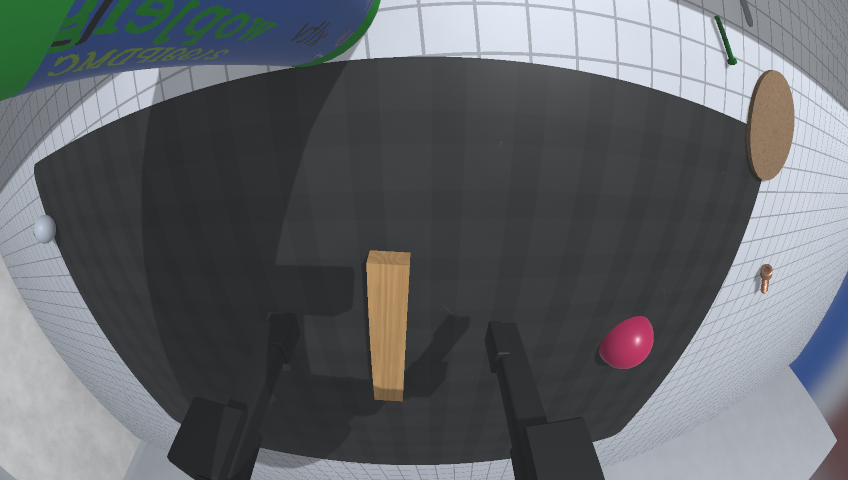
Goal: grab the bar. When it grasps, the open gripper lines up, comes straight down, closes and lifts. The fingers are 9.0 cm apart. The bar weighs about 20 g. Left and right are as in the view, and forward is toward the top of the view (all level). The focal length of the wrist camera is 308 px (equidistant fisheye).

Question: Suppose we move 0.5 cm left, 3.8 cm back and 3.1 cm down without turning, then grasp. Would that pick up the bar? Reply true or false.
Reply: true
